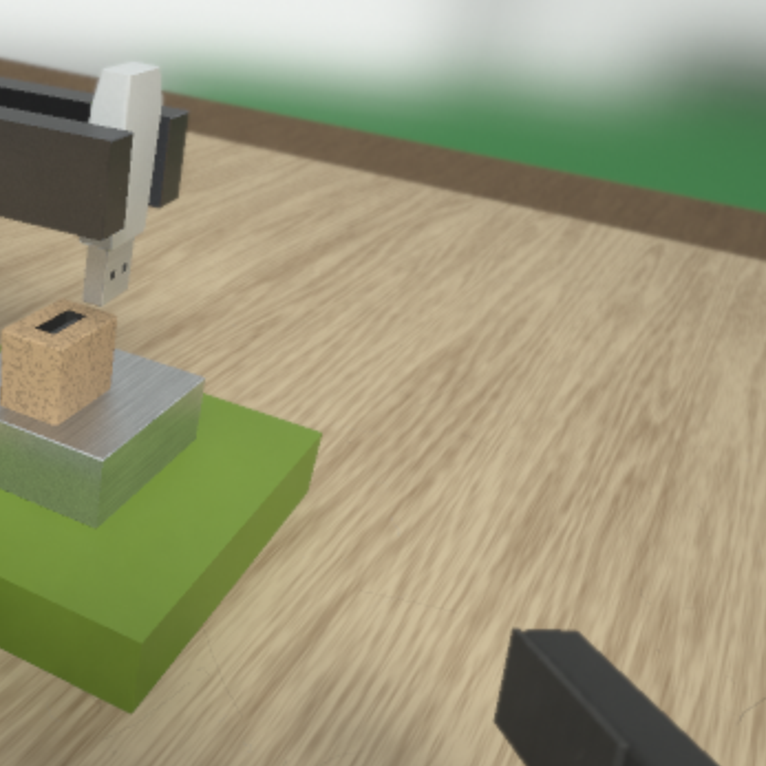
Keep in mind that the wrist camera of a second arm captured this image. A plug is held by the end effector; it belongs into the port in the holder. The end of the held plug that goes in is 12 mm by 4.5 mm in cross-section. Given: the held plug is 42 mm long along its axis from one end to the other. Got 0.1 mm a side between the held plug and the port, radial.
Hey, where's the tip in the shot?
(105, 295)
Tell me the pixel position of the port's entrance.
(61, 321)
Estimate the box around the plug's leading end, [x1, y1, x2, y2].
[81, 283, 128, 307]
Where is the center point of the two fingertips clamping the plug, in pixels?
(148, 173)
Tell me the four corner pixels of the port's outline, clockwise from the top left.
(33, 328), (67, 309), (87, 315), (54, 335)
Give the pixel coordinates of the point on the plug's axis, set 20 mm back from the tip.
(116, 195)
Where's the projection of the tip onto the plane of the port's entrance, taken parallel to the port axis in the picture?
(104, 310)
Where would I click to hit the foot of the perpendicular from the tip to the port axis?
(62, 306)
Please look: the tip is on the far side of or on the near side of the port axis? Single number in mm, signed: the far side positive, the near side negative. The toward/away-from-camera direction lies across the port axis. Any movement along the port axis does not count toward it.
7.5
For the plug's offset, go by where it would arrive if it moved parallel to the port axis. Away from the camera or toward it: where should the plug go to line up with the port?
Toward it
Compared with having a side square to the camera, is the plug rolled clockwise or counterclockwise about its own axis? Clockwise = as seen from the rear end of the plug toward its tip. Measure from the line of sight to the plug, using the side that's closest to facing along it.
clockwise
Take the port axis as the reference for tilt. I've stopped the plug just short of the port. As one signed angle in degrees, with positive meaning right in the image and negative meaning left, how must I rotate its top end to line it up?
-2°
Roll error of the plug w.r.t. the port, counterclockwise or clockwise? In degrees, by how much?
4 deg counterclockwise
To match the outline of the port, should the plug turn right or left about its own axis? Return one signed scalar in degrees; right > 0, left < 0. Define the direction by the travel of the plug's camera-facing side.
-4
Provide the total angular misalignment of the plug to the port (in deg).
2
